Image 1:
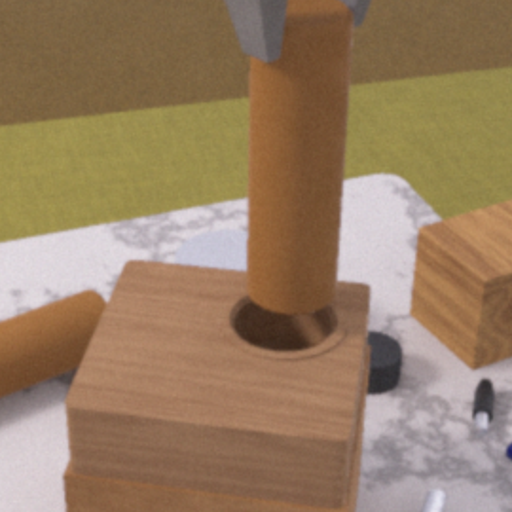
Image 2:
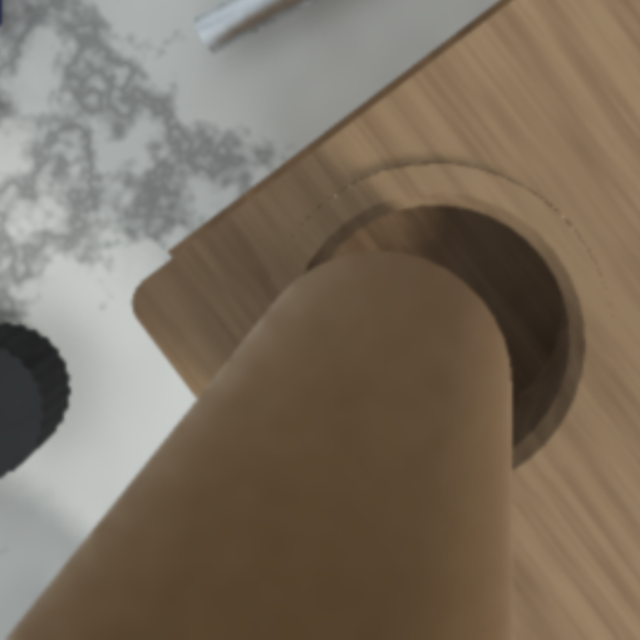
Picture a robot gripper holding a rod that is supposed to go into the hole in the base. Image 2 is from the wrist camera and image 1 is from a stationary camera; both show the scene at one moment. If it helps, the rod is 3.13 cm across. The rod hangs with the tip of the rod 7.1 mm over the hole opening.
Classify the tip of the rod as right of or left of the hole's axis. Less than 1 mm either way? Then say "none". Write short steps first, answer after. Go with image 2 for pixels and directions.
Tip at (380, 378), hole at (435, 342)
Gap along the axis ≈ 7.1 mm
Pushed straight in, it lands at (386, 361)
Its miss has a component of 41.8 px left
Scale that way ≈ 7.97 px/mm
Offset = 41.8 / 7.97 = 5.2 mm
Final answer: left
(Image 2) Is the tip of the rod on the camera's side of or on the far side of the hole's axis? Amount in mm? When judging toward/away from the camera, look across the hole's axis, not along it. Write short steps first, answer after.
Image 2: tip at (380, 378), hole at (435, 342)
Image 1: tip at (291, 292), hole at (283, 318)
Let g be the gap along the axis, d the offset away from image 2's camera, and s the offset to the right in image 2
s ≈ -5.2 mm
In image 2 it looks 5.5 mm out along the axis: 0.26 g + 0.96 d + 0.06 s = 5.5
In image 1 it looks 9.4 mm out along the axis: 0.81 g + 0.51 d - 0.3 s = 9.4
Solving: g = 7.1 mm, d = 4.1 mm
Final answer: far side, 4.1 mm
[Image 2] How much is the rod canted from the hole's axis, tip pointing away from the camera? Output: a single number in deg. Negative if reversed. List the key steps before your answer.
If it were straight, the rod would be seen about 17° from end-on
It's seen about 17° from end-on
Its rear end leans 17 - 17 = 0°
Final answer: 0
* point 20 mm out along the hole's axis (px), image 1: (284, 271)
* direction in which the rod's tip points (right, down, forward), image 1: [0.02, 0.84, 0.54]
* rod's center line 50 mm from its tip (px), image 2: (317, 561)
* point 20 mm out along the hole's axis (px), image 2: (425, 390)
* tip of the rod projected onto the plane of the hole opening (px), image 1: (290, 308)
